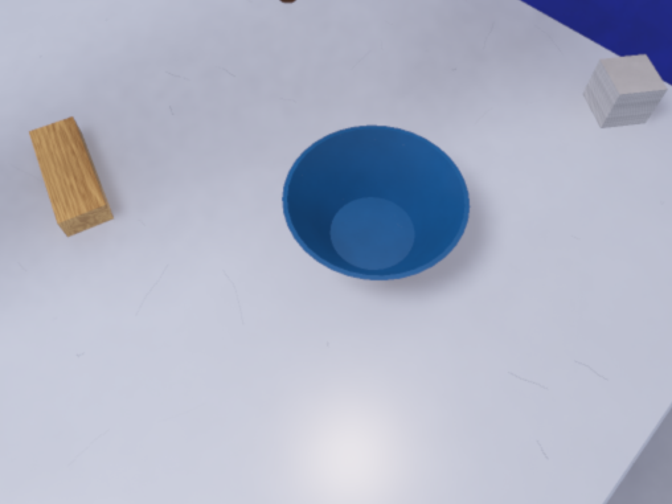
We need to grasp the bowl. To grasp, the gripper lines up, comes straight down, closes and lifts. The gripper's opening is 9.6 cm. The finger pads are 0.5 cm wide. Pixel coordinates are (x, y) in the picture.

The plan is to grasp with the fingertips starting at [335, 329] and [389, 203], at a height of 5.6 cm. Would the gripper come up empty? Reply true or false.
true
